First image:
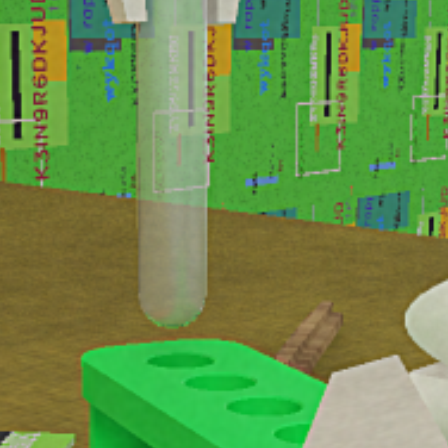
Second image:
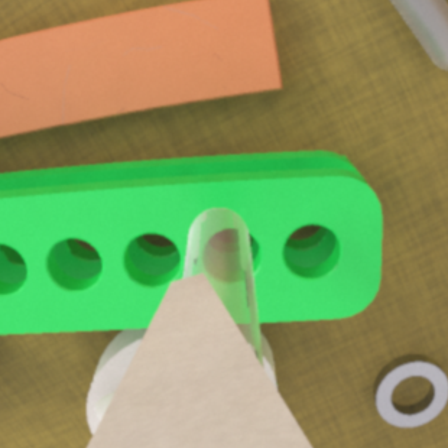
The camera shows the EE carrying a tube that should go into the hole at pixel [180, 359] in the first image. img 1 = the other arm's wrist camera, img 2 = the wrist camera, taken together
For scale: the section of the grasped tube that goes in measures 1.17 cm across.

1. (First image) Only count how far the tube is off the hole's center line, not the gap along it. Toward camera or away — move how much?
22.6 mm away from the camera.

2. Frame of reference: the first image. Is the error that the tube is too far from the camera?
No

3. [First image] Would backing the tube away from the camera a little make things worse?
No

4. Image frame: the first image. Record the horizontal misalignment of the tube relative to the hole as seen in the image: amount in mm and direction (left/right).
1.5 mm left

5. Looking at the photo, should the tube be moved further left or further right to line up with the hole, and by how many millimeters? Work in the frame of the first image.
Further right, 1.5 mm

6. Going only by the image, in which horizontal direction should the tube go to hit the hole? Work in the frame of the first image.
Rightward
